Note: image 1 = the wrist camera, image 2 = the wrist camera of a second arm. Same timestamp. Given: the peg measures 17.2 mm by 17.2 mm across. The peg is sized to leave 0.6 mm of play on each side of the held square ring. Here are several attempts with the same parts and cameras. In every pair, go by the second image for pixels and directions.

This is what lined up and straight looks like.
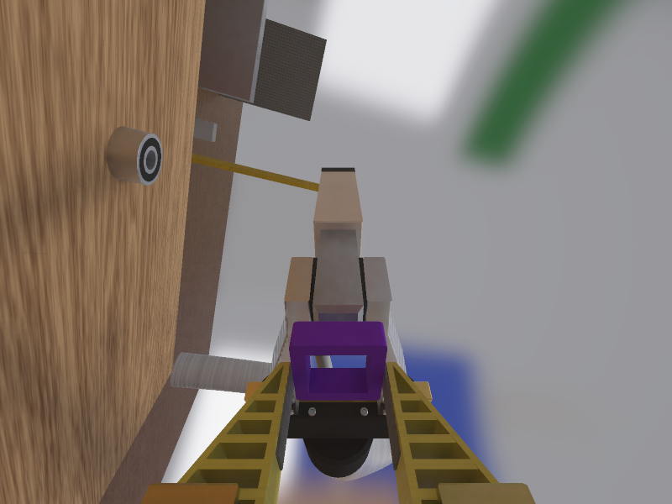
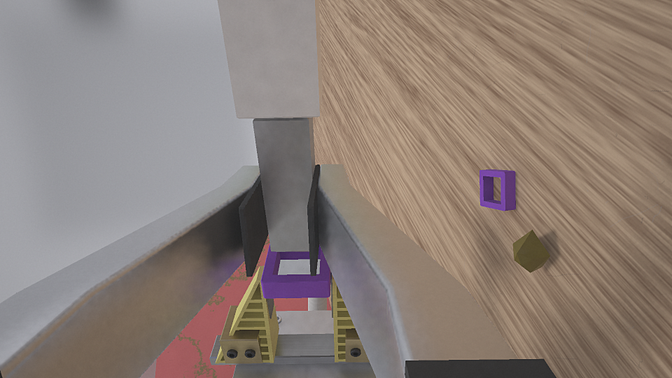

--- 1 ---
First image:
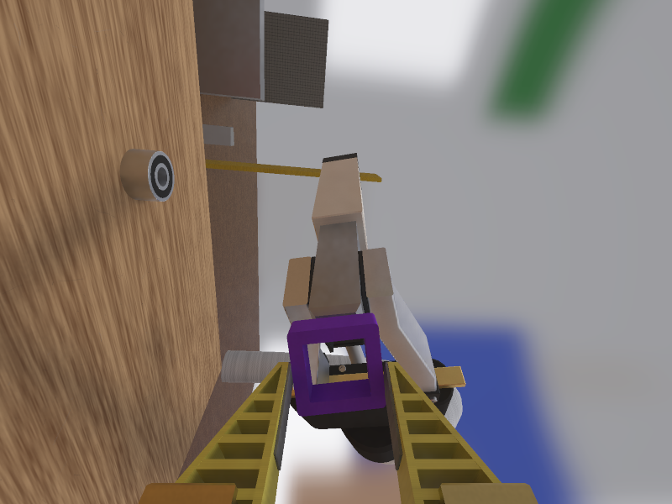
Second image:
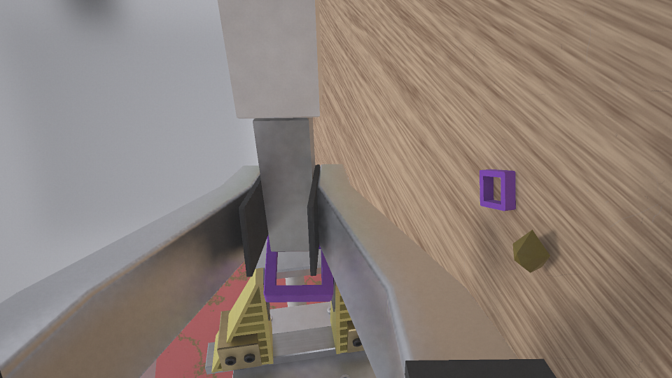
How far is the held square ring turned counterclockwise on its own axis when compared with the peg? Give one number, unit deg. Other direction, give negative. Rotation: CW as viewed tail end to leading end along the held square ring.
-3

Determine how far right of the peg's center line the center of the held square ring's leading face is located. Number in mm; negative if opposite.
0

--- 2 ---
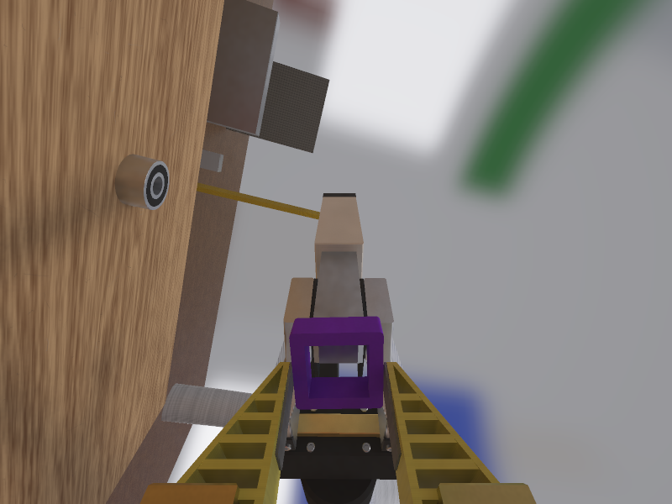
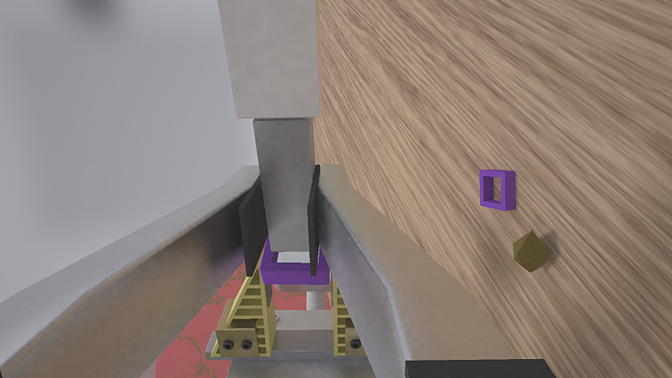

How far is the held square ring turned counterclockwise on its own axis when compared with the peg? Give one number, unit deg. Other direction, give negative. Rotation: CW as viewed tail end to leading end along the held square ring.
2

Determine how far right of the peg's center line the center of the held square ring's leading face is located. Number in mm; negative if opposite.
0

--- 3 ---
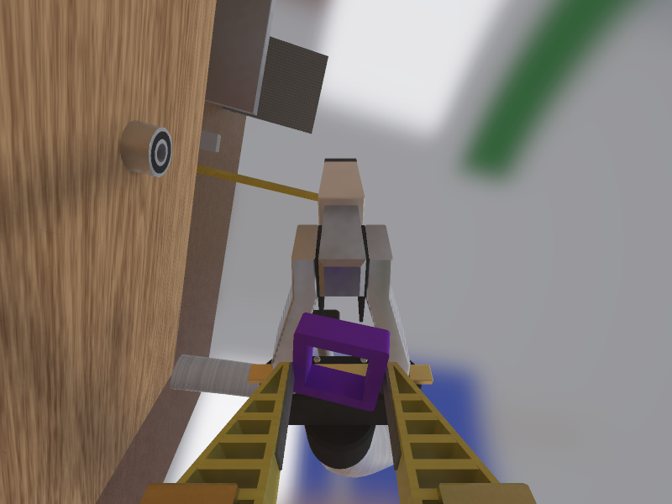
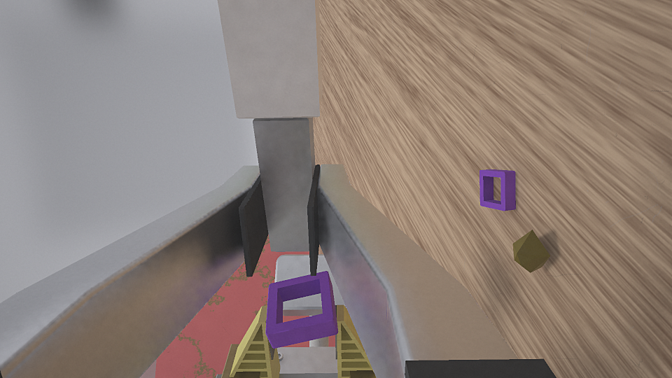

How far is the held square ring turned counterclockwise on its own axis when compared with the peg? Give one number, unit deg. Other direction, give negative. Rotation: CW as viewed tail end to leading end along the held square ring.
-6

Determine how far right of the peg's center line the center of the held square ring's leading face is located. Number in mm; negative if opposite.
-1

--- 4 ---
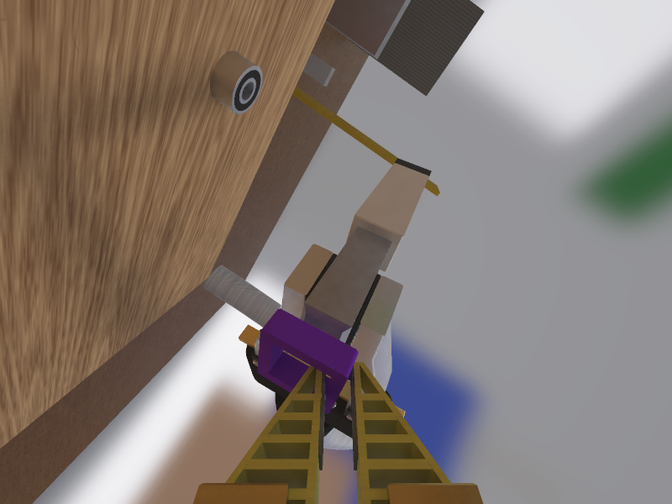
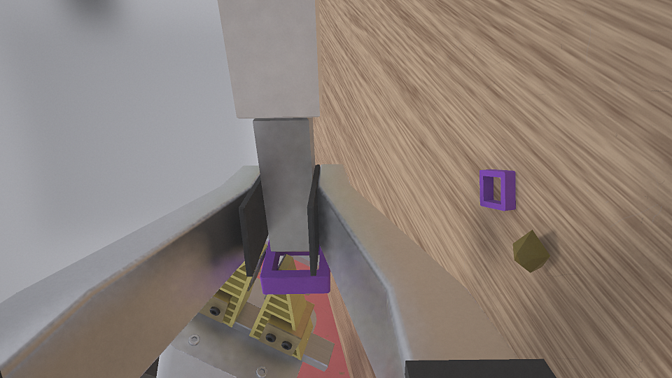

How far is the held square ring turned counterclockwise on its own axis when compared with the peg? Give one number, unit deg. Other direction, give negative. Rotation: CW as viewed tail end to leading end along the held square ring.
0

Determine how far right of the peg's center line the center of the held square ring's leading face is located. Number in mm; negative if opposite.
0
